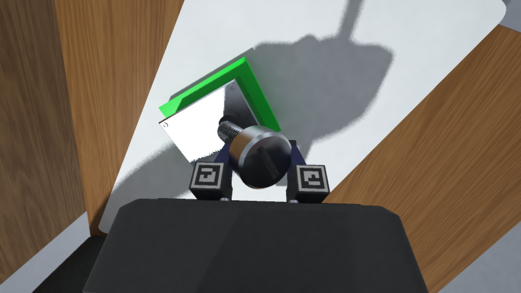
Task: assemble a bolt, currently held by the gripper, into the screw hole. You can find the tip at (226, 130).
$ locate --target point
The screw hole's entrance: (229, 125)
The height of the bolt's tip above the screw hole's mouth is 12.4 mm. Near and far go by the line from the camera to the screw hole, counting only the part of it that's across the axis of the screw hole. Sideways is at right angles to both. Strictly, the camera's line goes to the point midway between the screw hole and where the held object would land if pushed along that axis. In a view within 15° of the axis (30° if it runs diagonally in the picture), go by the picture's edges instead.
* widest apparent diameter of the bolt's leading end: 19 px
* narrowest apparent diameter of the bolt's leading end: 18 px
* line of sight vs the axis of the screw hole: 20 degrees
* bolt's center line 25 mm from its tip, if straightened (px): (221, 140)
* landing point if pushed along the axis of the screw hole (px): (228, 126)

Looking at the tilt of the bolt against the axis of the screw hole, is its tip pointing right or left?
left

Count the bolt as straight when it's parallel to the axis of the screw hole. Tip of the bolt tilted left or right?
Left

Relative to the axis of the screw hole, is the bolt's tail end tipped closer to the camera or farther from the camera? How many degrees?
17 degrees closer

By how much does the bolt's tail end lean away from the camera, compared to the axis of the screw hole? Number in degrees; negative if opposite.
-17

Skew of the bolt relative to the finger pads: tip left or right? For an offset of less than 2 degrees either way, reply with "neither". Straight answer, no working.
left
